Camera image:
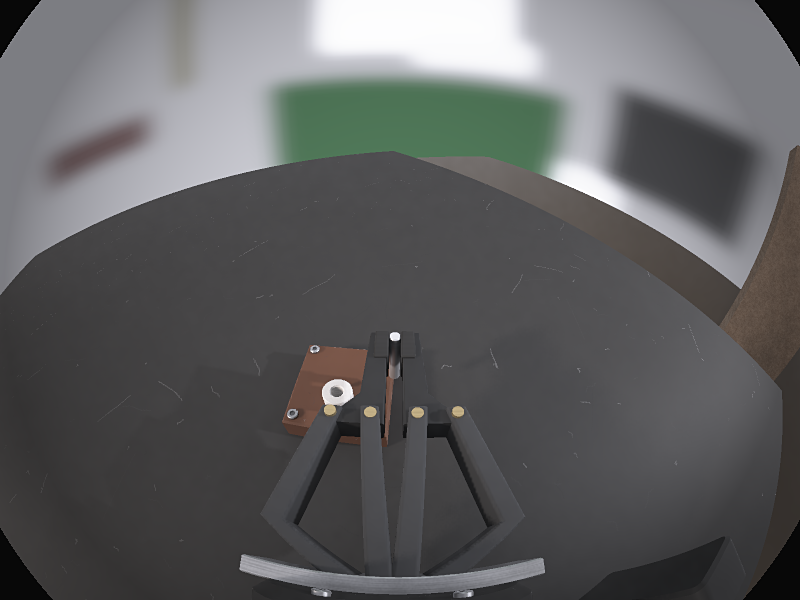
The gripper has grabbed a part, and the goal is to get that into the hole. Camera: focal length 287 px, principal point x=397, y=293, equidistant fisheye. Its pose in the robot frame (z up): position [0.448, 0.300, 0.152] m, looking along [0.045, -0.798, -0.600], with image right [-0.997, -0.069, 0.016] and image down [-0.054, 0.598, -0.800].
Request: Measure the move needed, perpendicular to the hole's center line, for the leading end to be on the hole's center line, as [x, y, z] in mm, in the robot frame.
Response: [29.0, 13.7, 0.0]

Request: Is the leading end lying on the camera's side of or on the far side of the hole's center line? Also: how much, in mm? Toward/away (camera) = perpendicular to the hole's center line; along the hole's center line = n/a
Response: Far side, 6.5 mm

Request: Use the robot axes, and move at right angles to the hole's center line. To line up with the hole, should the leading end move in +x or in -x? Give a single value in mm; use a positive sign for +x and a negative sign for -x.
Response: +29.0

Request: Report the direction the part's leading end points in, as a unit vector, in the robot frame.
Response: [0.00, 0.00, -1.00]

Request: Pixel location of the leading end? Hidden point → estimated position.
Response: x=394, y=375

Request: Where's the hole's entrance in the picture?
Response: x=336, y=391

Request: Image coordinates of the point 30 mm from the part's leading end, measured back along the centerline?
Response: x=395, y=337

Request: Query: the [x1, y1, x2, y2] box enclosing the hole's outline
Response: [330, 386, 343, 396]

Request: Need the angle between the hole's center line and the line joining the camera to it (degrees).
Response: 35°

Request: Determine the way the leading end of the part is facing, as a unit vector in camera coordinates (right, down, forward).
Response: [-0.02, 0.80, 0.60]

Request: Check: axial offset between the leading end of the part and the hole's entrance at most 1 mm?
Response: Yes

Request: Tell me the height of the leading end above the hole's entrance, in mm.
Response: 0.2 mm

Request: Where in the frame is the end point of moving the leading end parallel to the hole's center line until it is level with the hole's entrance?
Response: x=394, y=375

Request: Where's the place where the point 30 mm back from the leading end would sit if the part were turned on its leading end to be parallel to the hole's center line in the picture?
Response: x=394, y=337
